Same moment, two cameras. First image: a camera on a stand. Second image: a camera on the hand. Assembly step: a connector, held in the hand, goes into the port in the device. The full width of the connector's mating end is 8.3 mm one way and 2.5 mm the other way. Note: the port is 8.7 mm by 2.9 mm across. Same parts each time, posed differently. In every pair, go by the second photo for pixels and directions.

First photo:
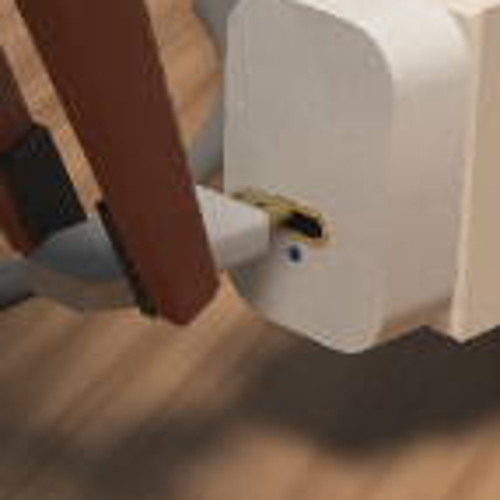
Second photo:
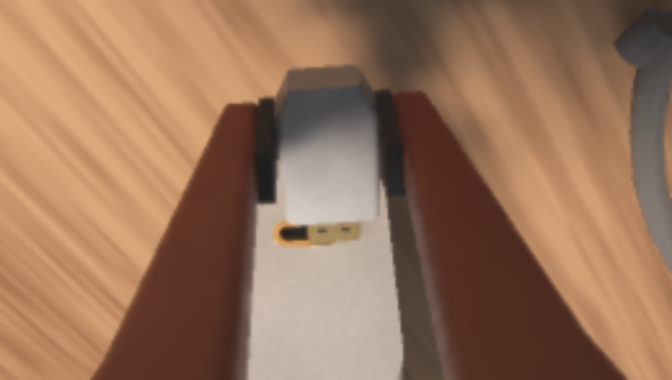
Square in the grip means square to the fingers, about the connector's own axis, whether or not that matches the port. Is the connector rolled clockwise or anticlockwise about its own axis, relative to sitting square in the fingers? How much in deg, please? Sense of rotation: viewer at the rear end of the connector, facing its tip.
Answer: 0°
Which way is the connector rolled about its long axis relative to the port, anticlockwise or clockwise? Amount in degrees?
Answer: 0°
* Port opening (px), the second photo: (306, 233)

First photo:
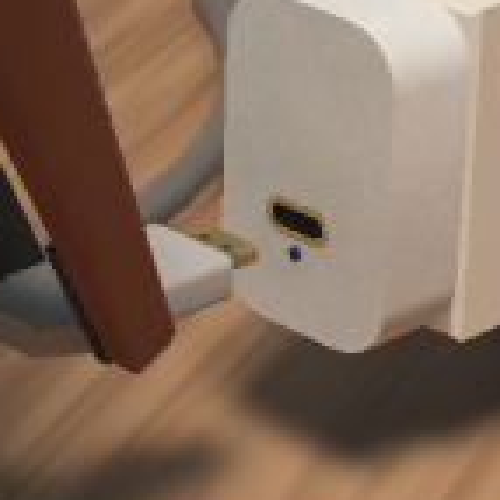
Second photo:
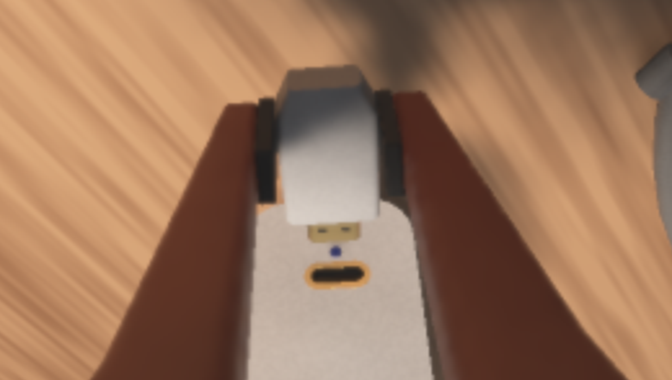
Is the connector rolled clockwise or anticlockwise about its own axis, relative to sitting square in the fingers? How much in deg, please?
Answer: 0°
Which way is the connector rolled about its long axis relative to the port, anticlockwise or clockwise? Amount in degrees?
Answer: 0°
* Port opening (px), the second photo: (337, 274)

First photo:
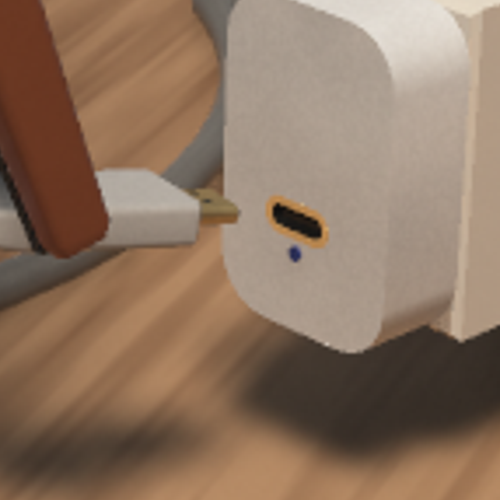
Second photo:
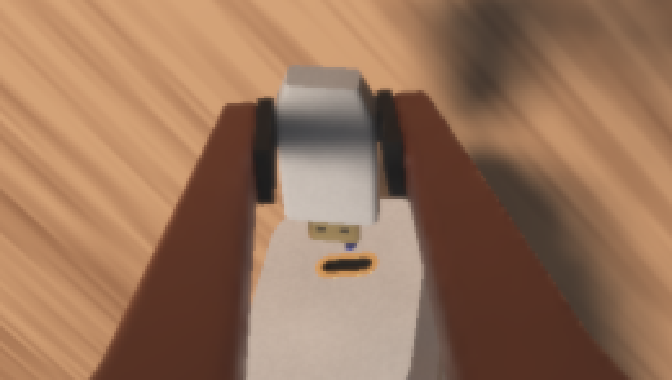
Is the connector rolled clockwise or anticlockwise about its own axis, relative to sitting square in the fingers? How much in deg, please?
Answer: 10° clockwise
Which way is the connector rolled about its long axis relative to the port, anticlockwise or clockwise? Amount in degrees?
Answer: 2° anticlockwise
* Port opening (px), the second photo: (346, 265)

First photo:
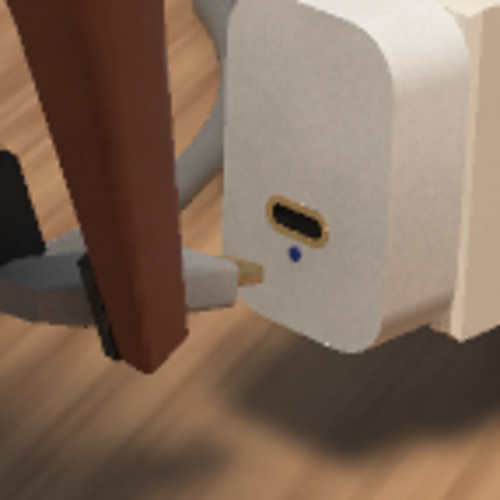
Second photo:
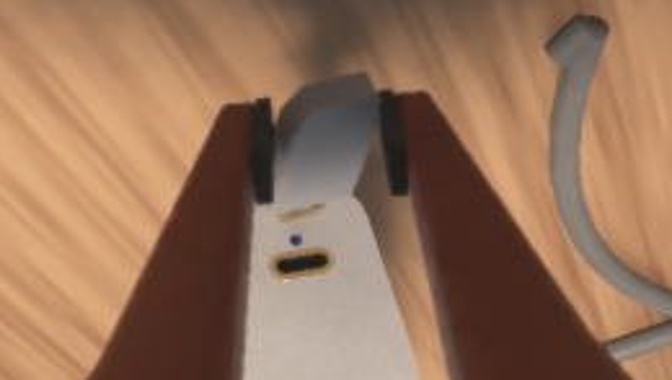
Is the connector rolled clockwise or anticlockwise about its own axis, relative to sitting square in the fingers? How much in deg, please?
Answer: 18° anticlockwise
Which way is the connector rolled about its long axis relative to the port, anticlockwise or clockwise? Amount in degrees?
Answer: 8° anticlockwise
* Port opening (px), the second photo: (301, 263)

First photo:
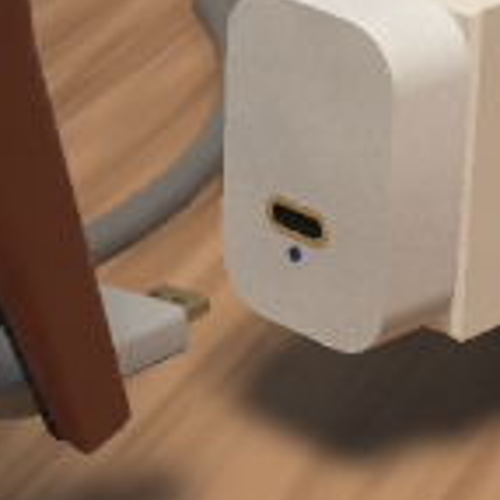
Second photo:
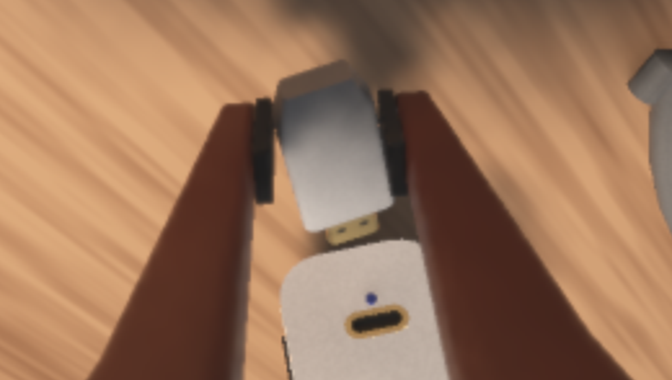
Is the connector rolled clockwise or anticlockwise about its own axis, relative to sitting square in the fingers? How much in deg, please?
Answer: 13° anticlockwise
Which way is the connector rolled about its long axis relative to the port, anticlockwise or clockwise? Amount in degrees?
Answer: 5° anticlockwise
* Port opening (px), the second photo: (376, 321)
